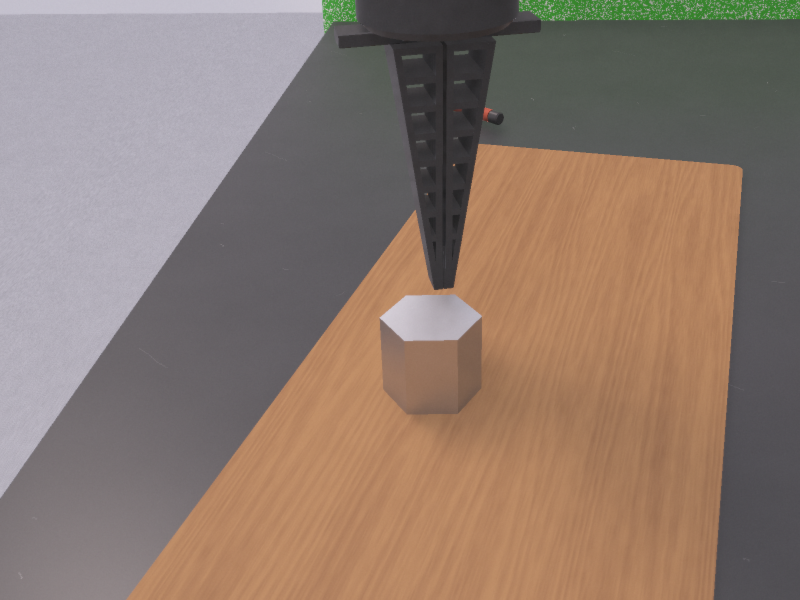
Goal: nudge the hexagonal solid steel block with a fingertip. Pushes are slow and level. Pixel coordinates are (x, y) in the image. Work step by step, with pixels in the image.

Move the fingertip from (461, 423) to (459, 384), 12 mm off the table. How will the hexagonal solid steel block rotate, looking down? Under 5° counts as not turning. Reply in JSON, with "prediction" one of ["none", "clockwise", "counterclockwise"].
Center of mass: (431, 353)
Looking along the push, its line passes 13 mm right of the center of mass.
Pushing on the right turns it counterclockwise.
Answer: {"prediction": "counterclockwise"}
